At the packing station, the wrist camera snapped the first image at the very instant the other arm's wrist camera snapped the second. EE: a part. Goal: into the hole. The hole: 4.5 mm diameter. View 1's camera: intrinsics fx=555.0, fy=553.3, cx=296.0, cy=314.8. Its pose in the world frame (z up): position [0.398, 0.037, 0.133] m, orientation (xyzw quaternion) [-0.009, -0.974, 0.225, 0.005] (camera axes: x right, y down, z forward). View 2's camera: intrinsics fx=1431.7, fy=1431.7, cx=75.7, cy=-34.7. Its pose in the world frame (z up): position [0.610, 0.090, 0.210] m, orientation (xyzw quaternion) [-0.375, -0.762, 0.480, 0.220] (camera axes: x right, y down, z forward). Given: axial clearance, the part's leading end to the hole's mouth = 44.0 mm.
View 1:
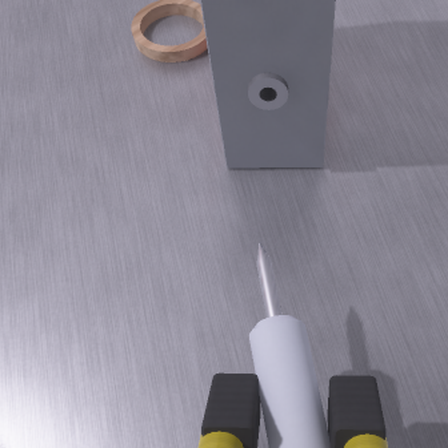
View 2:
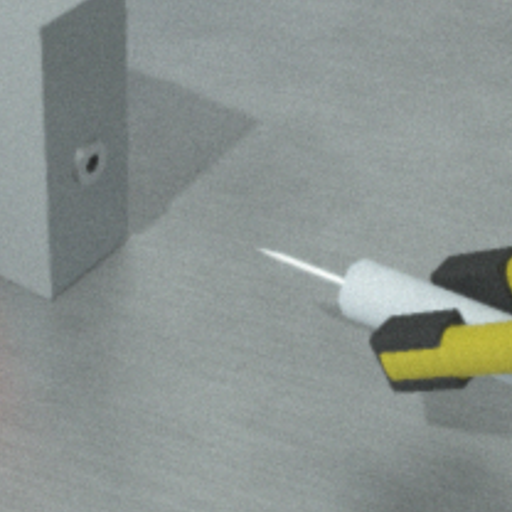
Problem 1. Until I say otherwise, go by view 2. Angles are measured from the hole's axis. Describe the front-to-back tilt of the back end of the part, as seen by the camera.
Leaning away from the camera
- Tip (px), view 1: (260, 243)
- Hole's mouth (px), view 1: (268, 94)
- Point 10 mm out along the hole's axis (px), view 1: (268, 123)
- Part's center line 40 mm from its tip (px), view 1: (294, 419)
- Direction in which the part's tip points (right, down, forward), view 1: [-0.19, -0.93, 0.32]
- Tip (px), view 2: (257, 248)
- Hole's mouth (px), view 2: (92, 163)
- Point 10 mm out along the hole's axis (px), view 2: (128, 179)
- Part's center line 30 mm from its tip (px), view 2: (399, 304)
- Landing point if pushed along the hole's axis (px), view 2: (87, 175)
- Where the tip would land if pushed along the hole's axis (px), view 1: (261, 100)
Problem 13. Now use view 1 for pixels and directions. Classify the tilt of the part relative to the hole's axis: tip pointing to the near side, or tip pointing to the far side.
Near side
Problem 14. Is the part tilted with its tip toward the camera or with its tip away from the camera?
It's tilted 6.5° with its tip toward the camera.
